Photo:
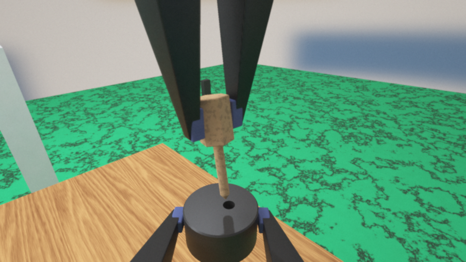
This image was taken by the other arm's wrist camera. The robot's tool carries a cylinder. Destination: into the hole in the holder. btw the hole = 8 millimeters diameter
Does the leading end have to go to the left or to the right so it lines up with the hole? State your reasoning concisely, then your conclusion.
Leading end at (225, 198), hole at (228, 204)
Gap along the axis ≈ 8.9 mm
Pushed straight in, it lands at (225, 209)
Its miss has a component of 3.2 px to the left
Scale that way ≈ 1.54 px/mm
Offset = 3.2 / 1.54 = 2.1 mm
=> right
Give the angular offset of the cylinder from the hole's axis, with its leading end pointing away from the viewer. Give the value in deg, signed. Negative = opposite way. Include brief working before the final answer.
If it were straight, the cylinder would be seen about 49° from end-on
It's seen about 58° from end-on
Its tail end leans 58 - 49 = 9° away from the viewer, so its leading end points toward the viewer
=> -9
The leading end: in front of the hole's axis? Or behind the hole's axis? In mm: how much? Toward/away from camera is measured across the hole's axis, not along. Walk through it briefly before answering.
Leading end at (225, 198), hole at (228, 204)
Gap along the axis ≈ 8.9 mm
Pushed straight in, it lands at (225, 209)
Its miss has a component of 4.5 px toward the viewer
Scale that way ≈ 1.11 px/mm
Offset = 4.5 / 1.11 = 4.1 mm
=> 4.1 mm in front
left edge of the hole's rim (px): (222, 205)
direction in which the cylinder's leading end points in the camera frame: [0.12, 0.95, 0.29]
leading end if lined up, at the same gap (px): (228, 194)
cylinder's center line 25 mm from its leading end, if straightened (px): (225, 164)
